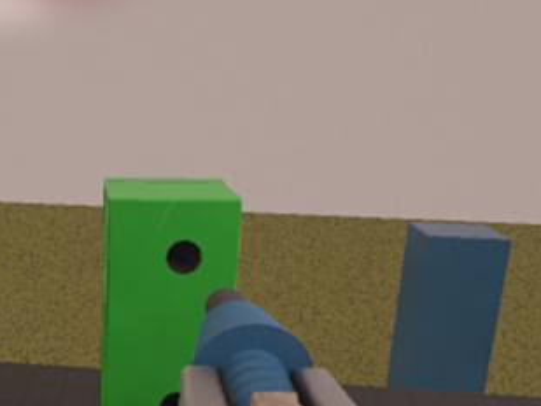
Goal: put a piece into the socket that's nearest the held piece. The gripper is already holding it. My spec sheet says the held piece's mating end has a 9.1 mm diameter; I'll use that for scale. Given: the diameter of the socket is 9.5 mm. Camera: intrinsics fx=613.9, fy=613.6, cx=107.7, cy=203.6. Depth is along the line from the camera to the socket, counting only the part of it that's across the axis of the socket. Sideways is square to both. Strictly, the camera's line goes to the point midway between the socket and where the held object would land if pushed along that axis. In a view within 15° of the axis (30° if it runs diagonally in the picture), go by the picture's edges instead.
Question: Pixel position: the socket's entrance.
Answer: (184, 257)
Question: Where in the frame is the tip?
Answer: (225, 305)
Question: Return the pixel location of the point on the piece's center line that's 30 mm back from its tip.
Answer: (255, 389)
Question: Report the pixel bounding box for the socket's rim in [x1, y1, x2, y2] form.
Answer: [165, 239, 202, 274]
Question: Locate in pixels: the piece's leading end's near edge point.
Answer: (216, 289)
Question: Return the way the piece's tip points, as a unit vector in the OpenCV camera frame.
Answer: [0.01, -0.33, 0.94]
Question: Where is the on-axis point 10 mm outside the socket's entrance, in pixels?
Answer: (190, 270)
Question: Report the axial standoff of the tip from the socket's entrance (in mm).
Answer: 25 mm
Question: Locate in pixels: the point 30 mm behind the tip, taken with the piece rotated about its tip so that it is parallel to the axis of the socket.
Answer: (265, 374)
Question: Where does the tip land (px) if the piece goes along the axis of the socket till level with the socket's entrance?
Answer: (202, 266)
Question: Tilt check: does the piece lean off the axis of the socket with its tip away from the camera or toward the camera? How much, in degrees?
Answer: toward, 3.7°
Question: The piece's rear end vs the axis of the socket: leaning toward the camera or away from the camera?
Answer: away
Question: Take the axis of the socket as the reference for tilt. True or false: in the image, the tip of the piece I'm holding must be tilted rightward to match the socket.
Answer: False
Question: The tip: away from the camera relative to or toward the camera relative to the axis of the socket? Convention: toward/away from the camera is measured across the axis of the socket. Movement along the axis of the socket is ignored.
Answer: away
